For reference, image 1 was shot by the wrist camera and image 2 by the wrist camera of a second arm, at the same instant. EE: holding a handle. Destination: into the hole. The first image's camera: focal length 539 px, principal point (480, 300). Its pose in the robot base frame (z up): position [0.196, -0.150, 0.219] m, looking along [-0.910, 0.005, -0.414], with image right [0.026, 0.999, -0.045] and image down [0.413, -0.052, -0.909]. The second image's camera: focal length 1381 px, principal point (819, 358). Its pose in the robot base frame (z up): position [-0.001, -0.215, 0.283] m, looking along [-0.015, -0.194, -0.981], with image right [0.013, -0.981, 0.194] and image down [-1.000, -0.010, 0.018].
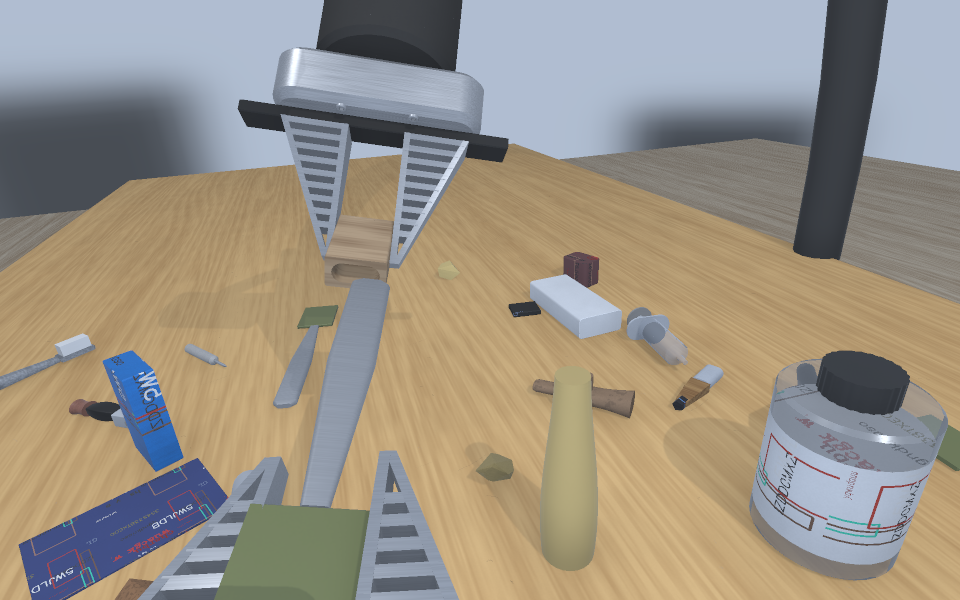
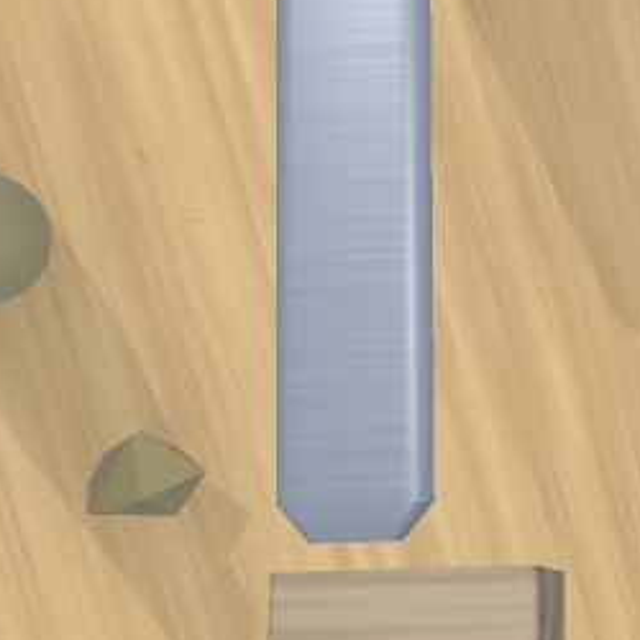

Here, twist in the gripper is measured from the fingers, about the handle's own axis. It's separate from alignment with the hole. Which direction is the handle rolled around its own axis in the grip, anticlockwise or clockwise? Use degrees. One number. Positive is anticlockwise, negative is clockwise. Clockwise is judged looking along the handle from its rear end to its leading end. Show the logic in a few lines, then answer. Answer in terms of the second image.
Across its leading end, its midline runs from (309, 543) to (402, 540)
Square in the fingers, that would run from (307, 543) to (404, 539)
So it's rolled about 12° clockwise
So: -12
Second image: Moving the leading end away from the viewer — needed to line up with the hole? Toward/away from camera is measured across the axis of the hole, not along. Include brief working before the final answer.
The second image: leading end at (356, 541), hole at (424, 572)
The first image: leading end at (371, 282), hole at (355, 274)
Let g be the gap along the axis, d the offset away from the second image's camera, and s the offset to the right in the second image
s ≈ -7.0 mm
In the second image it looks 3.3 mm out along the axis: 1.0 g - 0.05 d = 3.3
In the first image it looks 1.5 mm out along the axis: 0.58 g + 0.72 d + 0.38 s = 1.5
Solving: g = 3.4 mm, d = 3.0 mm
So: no
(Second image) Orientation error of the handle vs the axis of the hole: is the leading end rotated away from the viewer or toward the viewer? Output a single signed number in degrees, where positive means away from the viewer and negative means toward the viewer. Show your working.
Leading end at (356, 541)
50 mm back along its center line: (354, 76)
If it were straight, that would be at (372, 94)
The difference has a component of 20.5 px toward the viewer
At about 3.47 px/mm, that's 20.5 / 3.47 = 5.9 mm
Its rear end leans asin(5.9 / 50) = 7° that way, so its leading end points away from the viewer
So: 7
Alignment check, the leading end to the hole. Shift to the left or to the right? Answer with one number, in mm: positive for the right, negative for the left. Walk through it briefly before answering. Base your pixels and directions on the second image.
Leading end at (356, 541), hole at (424, 572)
Gap along the axis ≈ 3.5 mm
Pushed straight in, it lands at (354, 574)
Its miss has a component of 69.9 px to the left
Scale that way ≈ 10.01 px/mm
Offset = 69.9 / 10.01 = 7.0 mm
So: 7.0
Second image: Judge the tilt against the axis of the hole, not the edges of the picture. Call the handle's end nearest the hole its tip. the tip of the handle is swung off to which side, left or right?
right
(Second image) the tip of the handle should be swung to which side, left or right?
left
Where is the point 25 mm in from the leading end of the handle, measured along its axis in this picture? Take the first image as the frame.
(364, 311)
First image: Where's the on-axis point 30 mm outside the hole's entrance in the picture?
(344, 317)
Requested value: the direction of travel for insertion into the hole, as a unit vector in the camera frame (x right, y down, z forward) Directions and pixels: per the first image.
[-0.04, -0.60, 0.80]
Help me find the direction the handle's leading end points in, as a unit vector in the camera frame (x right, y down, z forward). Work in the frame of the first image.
[-0.05, -0.50, 0.87]
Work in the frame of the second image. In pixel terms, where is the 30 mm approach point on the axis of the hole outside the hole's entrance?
(432, 293)
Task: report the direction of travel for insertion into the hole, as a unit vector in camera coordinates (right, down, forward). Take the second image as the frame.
[0.03, 0.98, -0.20]
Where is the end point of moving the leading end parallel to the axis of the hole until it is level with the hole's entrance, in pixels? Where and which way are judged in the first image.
(372, 277)
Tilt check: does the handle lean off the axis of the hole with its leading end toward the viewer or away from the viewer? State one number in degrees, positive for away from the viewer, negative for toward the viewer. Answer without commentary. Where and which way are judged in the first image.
7
